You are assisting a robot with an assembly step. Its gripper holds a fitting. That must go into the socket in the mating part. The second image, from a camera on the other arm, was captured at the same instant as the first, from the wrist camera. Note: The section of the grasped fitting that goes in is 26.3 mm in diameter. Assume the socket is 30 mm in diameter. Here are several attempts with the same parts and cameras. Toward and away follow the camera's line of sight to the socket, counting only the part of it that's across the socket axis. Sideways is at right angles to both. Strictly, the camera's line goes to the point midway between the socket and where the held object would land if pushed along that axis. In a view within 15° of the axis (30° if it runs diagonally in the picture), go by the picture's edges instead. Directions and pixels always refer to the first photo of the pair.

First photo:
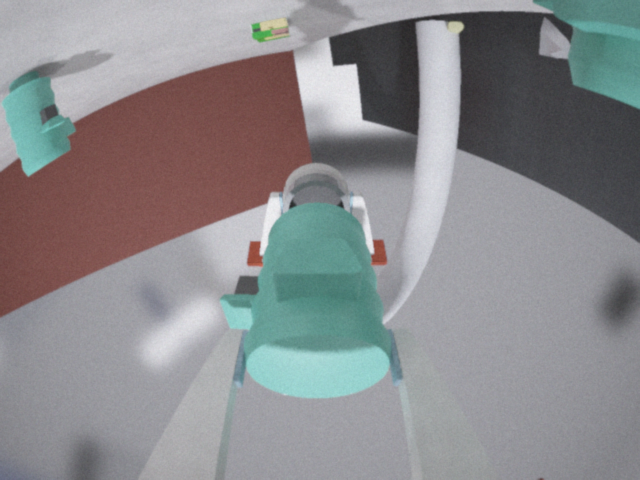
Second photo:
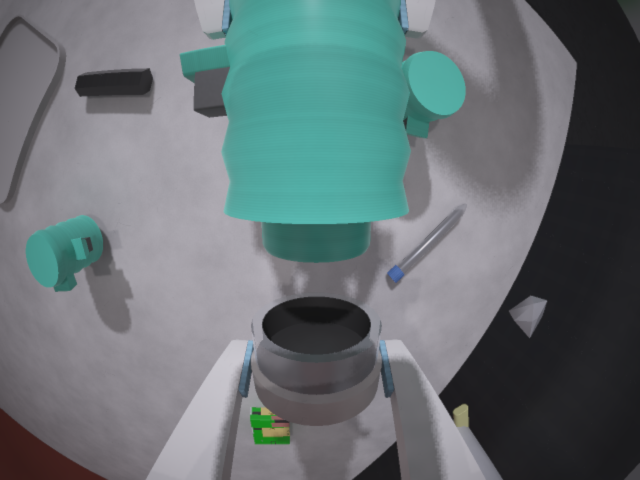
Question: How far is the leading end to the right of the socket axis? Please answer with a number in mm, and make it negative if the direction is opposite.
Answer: 0.0
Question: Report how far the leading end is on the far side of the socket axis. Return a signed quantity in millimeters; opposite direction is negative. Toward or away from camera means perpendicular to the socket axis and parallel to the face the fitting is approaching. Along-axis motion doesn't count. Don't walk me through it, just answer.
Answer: 0.0
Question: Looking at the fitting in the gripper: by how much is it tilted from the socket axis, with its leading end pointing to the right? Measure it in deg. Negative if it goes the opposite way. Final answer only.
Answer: 0
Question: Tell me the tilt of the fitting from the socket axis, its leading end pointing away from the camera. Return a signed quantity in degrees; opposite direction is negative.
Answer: 0
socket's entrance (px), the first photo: x=316, y=211
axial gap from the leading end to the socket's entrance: 21.6 mm

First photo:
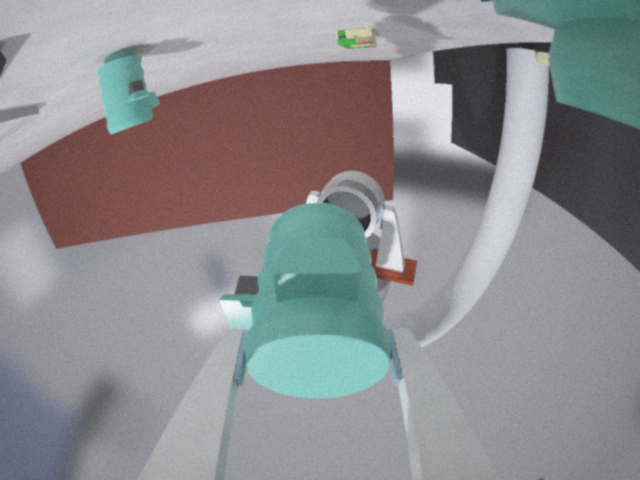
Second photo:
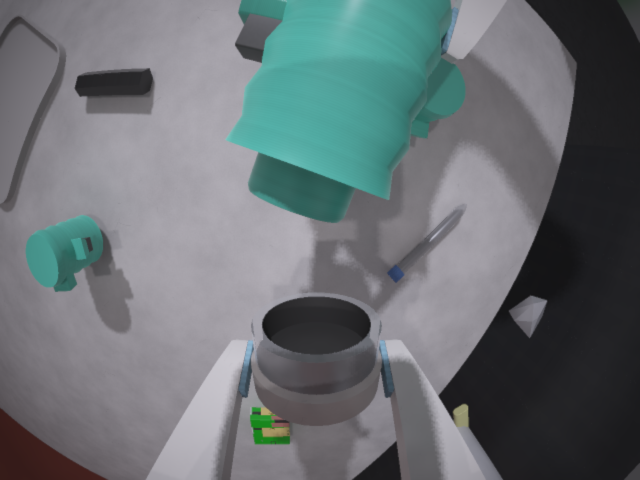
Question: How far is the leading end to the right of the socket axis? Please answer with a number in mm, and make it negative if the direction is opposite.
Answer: -7.2
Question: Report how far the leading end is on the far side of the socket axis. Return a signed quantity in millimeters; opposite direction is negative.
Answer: -2.4
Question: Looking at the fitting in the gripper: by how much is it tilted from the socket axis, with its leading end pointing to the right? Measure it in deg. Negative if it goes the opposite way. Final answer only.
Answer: -19
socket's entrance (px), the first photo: x=345, y=215
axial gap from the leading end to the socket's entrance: 31.4 mm

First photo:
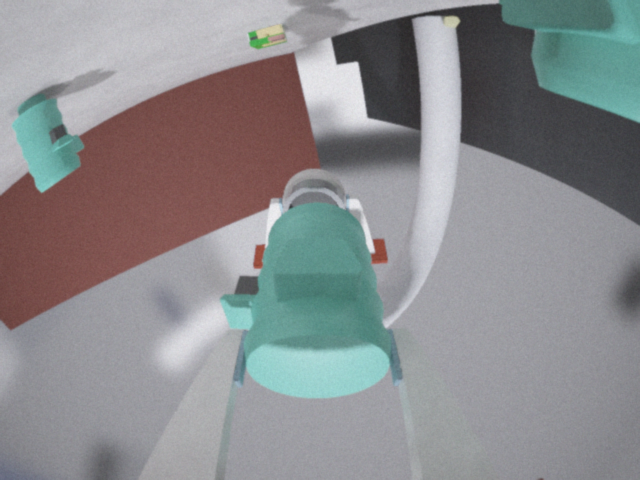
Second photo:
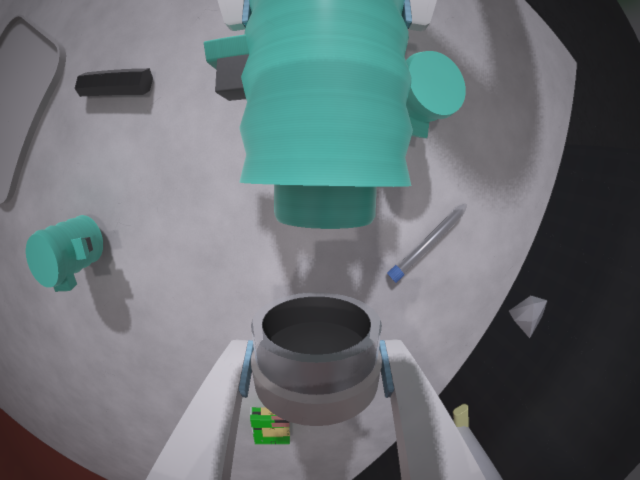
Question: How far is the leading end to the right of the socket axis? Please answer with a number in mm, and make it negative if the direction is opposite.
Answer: +1.7
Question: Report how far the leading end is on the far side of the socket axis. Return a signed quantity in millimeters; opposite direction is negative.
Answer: -5.9
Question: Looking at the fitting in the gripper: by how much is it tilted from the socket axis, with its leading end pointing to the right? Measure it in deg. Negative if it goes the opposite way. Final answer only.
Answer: -1
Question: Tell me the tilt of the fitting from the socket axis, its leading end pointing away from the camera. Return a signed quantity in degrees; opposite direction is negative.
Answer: 0
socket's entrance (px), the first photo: x=314, y=215
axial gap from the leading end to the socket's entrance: 27.3 mm

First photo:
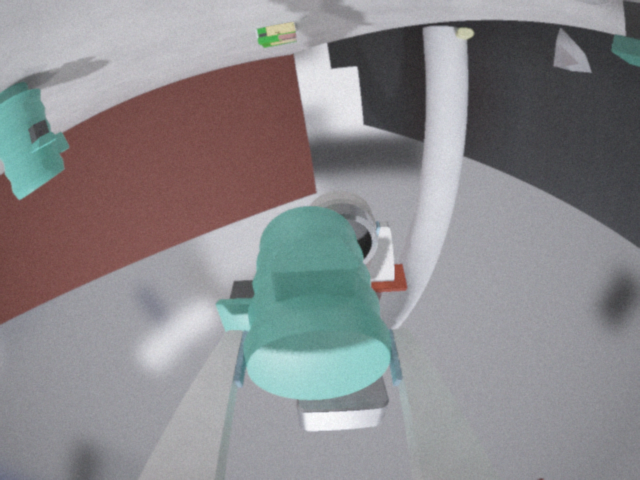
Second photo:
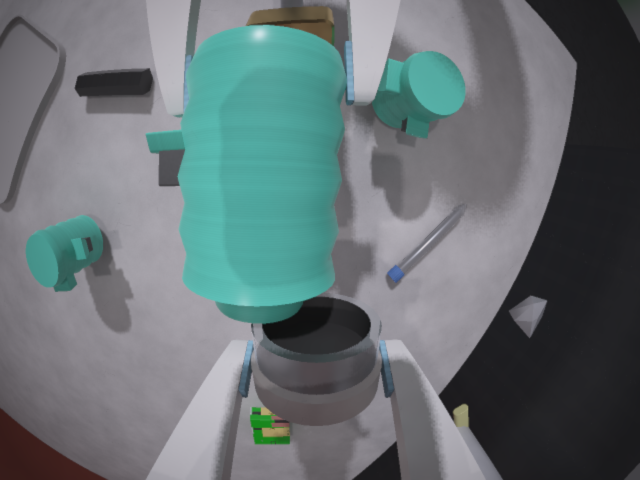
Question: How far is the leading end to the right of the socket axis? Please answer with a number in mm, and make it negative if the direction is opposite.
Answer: -16.5
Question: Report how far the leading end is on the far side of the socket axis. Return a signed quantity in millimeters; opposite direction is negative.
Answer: -7.5
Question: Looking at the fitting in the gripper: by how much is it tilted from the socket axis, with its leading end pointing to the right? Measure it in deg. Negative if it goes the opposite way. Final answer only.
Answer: -3
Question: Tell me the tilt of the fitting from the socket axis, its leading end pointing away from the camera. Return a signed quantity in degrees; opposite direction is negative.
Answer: +2
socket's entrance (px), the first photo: x=342, y=245
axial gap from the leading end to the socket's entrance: 2.2 mm

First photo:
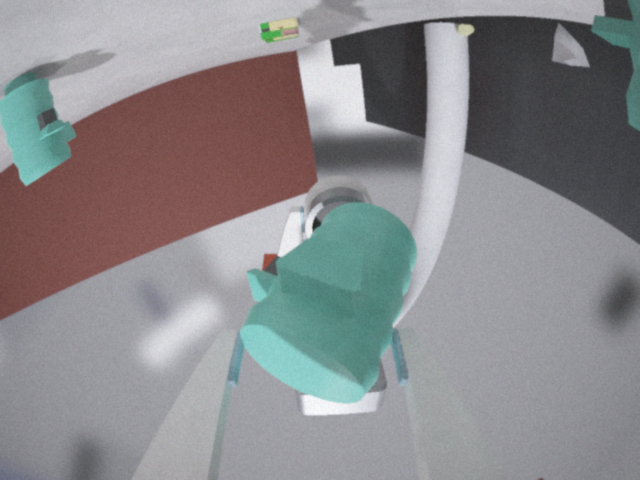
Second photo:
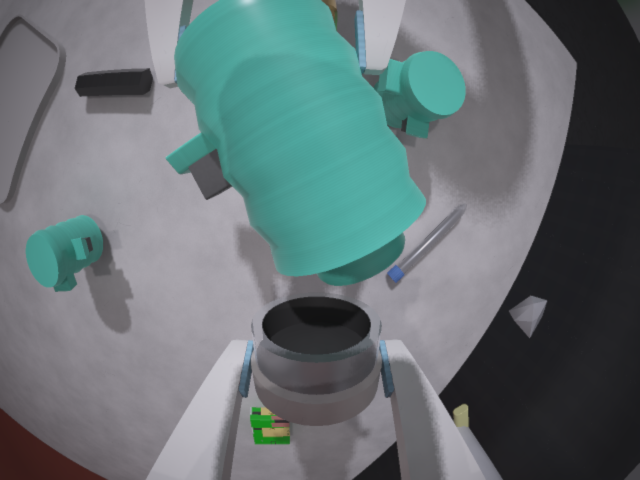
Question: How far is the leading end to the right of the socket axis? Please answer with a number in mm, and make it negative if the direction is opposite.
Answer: +13.9
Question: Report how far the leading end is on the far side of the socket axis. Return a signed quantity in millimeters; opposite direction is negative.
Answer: -2.8
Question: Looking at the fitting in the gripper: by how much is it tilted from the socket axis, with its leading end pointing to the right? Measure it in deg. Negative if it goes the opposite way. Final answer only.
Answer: +26
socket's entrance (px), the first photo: x=341, y=227
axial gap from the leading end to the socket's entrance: 16.1 mm

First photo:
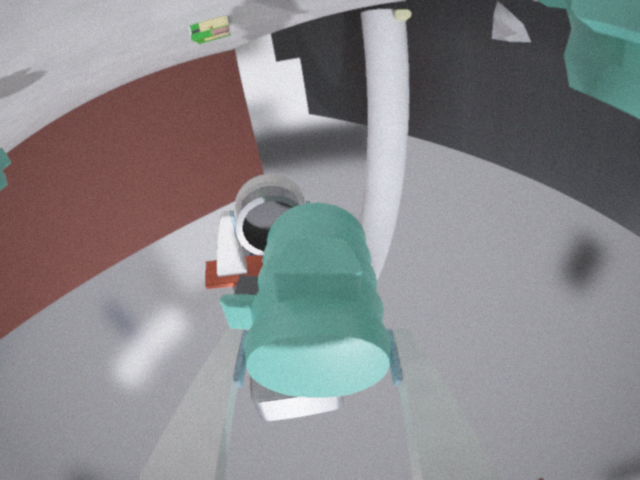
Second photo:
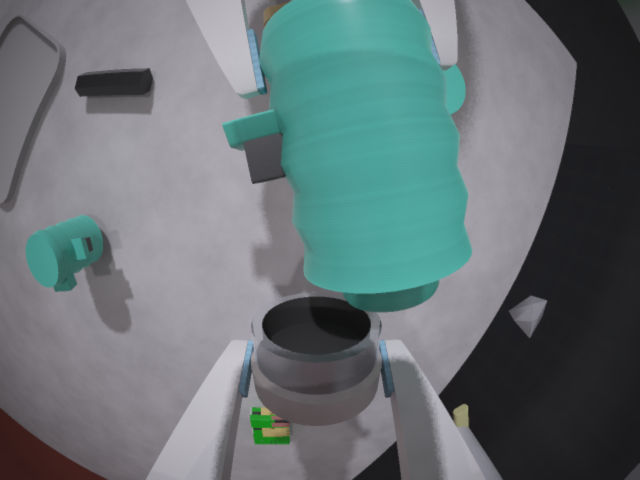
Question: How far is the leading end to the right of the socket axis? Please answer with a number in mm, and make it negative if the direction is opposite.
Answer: +19.9
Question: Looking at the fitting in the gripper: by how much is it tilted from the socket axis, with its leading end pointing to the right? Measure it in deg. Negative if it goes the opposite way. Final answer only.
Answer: +11
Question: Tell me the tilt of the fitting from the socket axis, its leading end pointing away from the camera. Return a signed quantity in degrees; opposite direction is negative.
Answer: +3
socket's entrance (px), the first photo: x=272, y=228
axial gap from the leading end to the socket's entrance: 9.5 mm
